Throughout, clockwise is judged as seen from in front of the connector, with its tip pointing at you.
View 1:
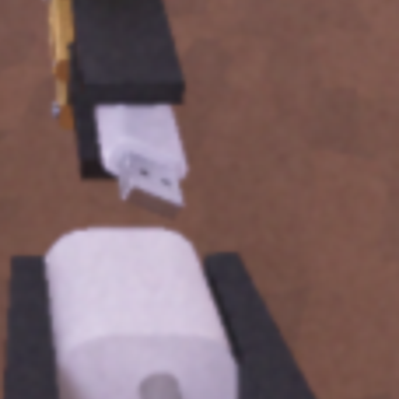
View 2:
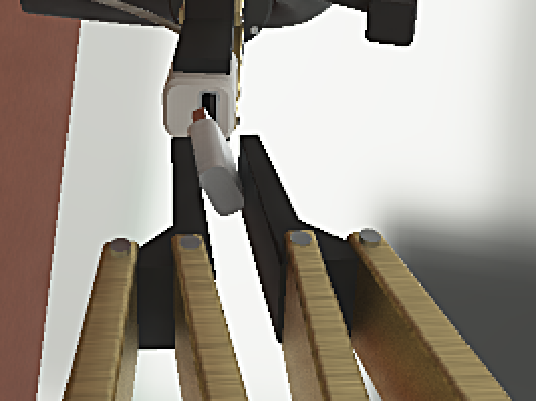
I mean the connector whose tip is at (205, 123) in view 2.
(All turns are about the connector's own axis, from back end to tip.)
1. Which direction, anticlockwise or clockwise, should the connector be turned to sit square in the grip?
Anticlockwise
